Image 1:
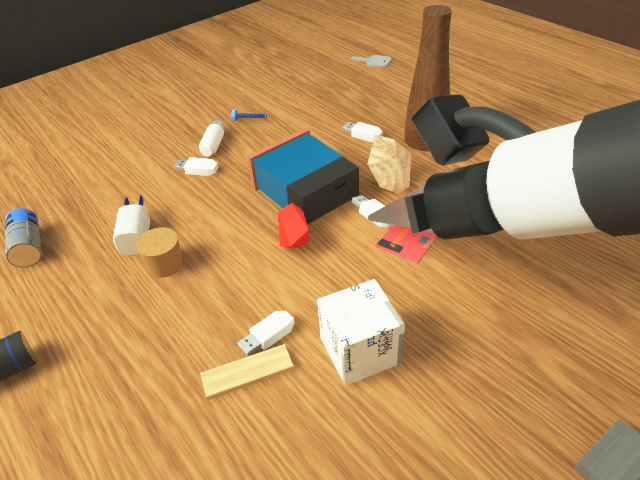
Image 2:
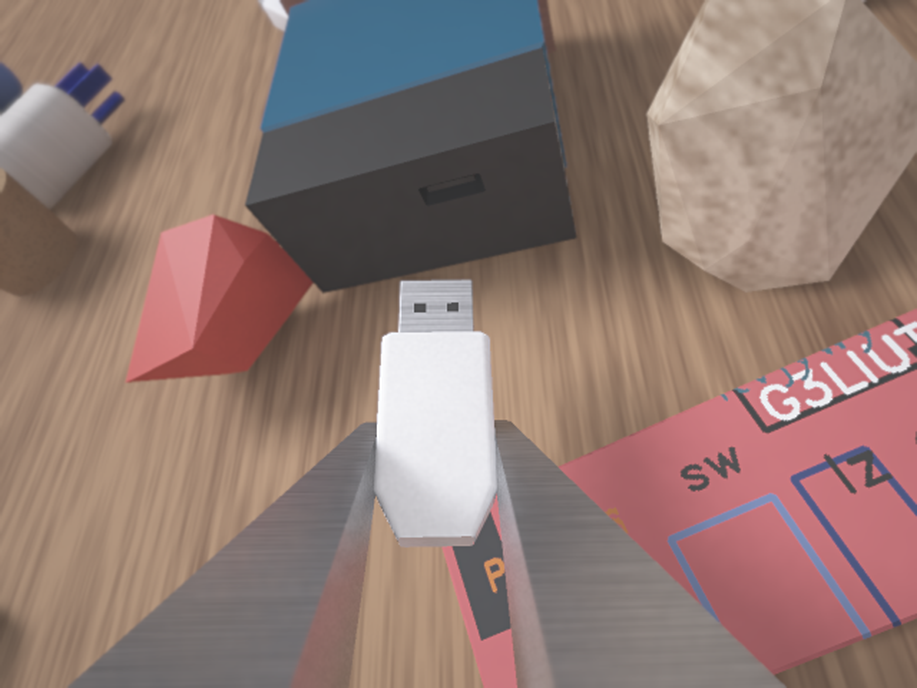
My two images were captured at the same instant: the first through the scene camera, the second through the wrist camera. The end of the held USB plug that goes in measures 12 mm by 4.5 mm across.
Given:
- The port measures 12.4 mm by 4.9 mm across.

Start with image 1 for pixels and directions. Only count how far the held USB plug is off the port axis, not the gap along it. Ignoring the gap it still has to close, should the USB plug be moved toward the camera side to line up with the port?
No
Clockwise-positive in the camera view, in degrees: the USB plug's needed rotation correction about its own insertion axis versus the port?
-18.1°
